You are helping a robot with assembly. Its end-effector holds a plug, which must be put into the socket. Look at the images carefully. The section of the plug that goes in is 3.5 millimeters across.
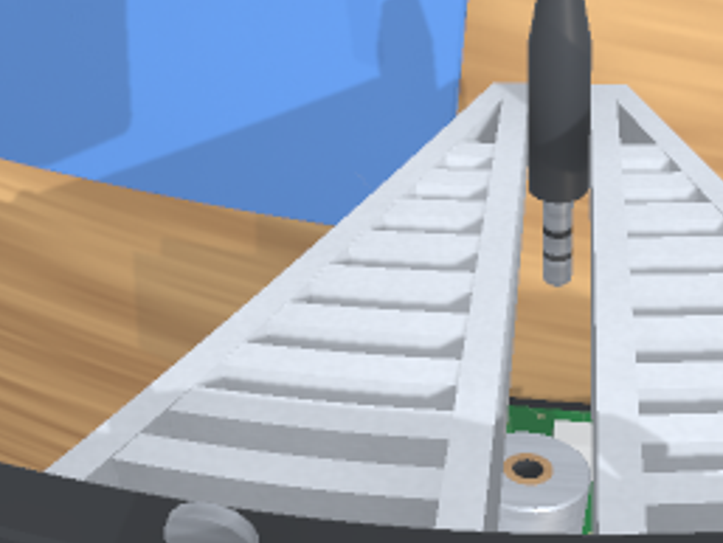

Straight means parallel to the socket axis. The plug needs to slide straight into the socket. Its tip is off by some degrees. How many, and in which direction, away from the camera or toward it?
6 degrees, away from the camera.
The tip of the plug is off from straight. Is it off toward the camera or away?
away
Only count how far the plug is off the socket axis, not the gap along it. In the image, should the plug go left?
Yes
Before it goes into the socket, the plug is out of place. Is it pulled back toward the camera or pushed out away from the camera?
Pushed out
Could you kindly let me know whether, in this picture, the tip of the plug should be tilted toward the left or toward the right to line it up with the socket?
The tip should be tilted toward the left.
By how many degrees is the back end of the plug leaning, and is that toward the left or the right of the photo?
5°, toward the left.
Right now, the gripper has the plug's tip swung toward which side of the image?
Right
